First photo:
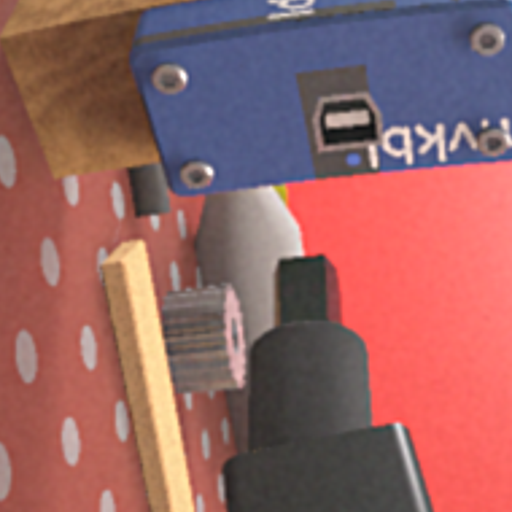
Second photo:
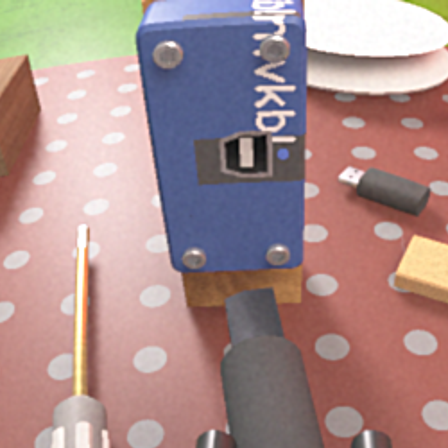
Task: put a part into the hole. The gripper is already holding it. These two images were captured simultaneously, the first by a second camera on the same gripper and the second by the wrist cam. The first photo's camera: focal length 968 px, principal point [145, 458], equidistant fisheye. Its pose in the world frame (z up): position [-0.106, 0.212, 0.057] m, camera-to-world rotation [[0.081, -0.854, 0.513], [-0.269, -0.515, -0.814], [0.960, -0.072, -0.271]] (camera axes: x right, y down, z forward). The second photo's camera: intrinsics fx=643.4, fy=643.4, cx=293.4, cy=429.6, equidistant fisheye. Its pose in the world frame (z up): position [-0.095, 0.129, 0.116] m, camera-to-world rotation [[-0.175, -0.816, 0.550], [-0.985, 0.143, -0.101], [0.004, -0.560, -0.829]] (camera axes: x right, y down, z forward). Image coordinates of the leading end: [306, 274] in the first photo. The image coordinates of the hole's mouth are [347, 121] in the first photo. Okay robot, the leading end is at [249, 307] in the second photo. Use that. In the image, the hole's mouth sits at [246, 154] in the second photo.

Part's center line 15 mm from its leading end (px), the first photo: [309, 371]
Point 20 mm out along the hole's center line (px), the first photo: [354, 199]
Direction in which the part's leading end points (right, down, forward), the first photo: [0.07, -0.86, 0.51]
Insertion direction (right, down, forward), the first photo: [0.12, -0.78, 0.62]
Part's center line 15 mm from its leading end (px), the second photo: [264, 383]
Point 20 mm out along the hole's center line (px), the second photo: [245, 218]
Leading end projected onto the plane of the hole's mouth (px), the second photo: [250, 183]
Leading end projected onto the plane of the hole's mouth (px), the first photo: [304, 129]

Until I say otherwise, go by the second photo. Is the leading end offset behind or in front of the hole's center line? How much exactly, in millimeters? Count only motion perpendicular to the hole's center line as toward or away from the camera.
6.6 mm behind

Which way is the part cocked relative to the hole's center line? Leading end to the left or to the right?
Left

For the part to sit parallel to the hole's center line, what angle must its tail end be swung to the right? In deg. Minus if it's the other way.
-7.6
